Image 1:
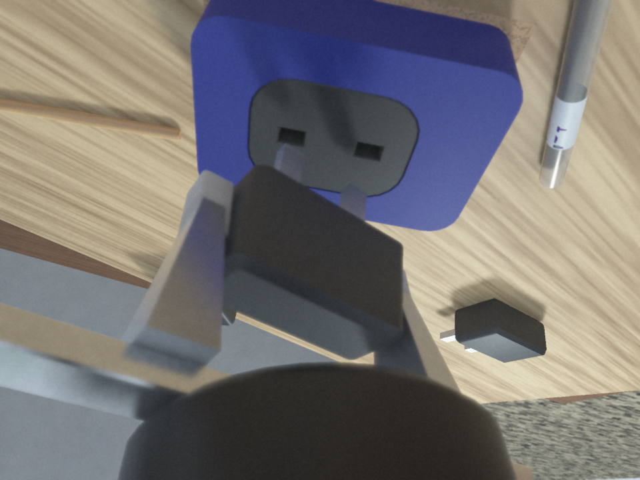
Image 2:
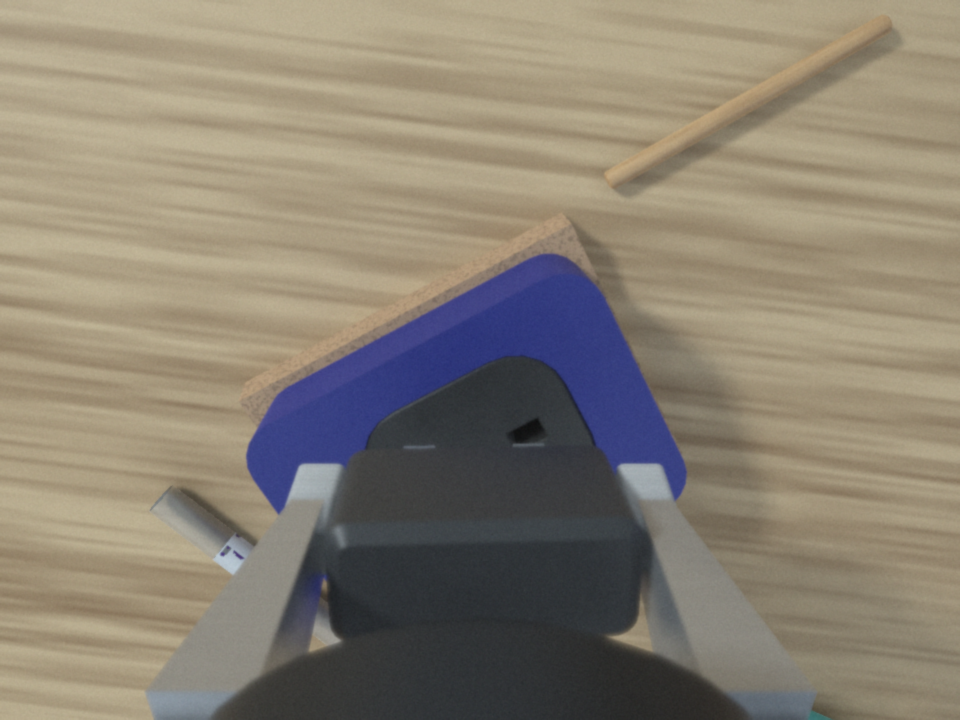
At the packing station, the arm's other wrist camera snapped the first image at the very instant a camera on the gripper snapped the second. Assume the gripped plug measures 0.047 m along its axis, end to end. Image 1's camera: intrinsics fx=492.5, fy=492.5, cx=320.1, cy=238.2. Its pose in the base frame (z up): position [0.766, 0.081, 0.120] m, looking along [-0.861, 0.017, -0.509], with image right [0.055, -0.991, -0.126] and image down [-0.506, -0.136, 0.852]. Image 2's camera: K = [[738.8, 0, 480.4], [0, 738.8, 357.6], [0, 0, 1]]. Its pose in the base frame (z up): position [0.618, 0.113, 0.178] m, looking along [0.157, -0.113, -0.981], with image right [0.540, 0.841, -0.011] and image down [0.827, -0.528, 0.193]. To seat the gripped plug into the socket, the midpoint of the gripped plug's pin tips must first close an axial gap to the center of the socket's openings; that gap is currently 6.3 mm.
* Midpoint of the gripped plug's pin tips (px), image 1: (324, 171)
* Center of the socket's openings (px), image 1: (330, 144)
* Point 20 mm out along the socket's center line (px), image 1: (322, 195)
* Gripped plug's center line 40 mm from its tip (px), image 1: (305, 293)
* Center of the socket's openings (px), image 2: (482, 458)
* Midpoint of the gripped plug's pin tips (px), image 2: (474, 452)
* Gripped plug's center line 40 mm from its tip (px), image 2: (484, 563)
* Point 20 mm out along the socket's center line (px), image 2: (488, 506)
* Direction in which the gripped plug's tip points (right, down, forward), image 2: [-0.05, -0.30, 0.95]
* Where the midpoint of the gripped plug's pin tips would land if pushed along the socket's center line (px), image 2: (472, 439)
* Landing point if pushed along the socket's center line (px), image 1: (326, 156)
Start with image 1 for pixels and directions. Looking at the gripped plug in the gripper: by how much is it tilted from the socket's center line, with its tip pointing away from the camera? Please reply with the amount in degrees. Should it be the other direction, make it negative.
-1
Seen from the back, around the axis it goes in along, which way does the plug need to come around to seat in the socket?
Counterclockwise
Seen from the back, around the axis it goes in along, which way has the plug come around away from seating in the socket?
Clockwise
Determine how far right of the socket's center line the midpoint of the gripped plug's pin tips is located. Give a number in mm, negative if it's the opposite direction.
-0.6
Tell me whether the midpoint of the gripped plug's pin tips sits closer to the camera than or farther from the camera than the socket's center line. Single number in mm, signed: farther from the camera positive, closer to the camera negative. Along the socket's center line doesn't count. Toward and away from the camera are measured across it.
4.9
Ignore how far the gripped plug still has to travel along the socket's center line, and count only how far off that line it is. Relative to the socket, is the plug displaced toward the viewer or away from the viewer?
Away from the viewer
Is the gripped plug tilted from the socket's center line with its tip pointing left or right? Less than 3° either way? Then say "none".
none
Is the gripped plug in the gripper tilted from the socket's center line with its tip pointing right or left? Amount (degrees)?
0°
